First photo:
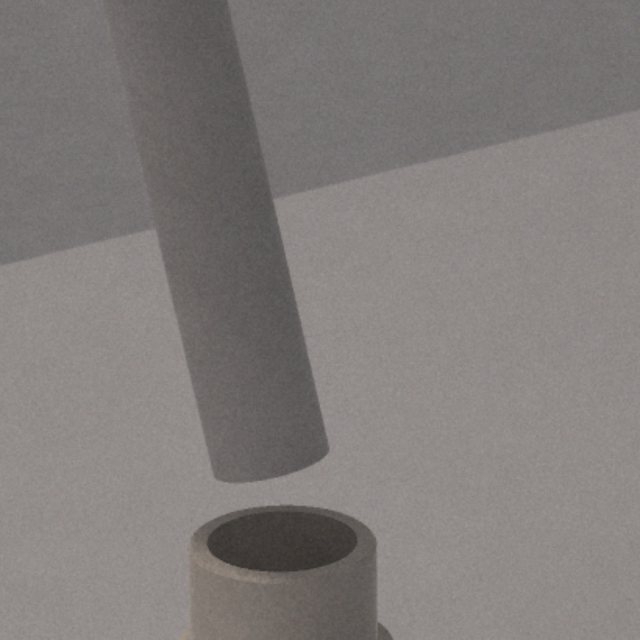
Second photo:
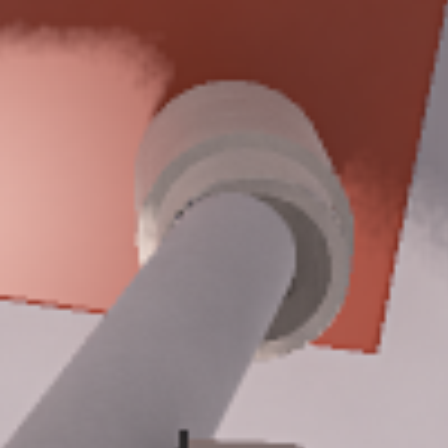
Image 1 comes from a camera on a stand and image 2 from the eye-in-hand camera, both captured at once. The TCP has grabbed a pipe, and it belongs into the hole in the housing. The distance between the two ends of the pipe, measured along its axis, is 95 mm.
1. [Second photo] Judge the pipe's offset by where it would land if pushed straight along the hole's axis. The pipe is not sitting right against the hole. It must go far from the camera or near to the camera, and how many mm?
Far from the camera, by 4.7 mm.

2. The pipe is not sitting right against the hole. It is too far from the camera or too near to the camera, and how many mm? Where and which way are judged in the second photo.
Too near to the camera, by 4.7 mm.

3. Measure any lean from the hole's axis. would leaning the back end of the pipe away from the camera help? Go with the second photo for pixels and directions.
yes

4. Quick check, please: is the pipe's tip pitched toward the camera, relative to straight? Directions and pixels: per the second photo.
No

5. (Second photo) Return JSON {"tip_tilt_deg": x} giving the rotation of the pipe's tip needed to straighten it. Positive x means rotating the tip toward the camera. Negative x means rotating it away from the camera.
{"tip_tilt_deg": 3}

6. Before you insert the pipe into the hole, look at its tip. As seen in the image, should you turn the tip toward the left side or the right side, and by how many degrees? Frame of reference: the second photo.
The left side, 12 degrees

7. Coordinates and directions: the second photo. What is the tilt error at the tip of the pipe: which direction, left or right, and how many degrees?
Right, 12°

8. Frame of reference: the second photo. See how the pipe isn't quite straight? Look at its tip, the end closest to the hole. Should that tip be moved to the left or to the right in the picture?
Left

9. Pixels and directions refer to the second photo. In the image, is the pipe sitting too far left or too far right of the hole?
Left
